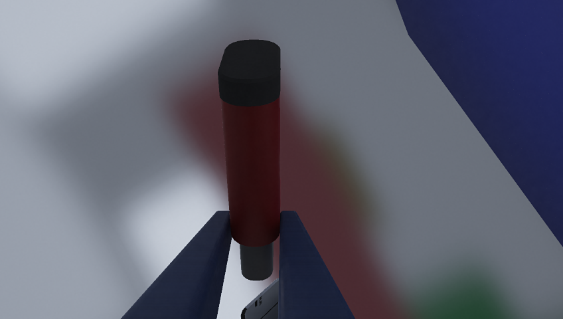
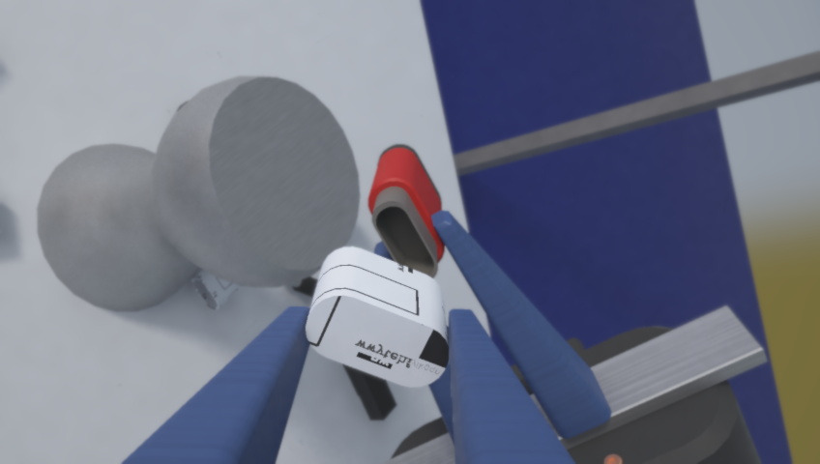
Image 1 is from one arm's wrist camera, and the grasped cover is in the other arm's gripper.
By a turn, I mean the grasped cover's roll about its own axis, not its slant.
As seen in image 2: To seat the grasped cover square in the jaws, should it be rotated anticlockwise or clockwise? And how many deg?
anticlockwise, 23°
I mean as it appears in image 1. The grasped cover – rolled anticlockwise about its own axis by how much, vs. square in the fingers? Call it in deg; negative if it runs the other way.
23
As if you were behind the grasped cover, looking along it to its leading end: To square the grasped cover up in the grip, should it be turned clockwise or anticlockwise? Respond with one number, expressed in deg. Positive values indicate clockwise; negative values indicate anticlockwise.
-23
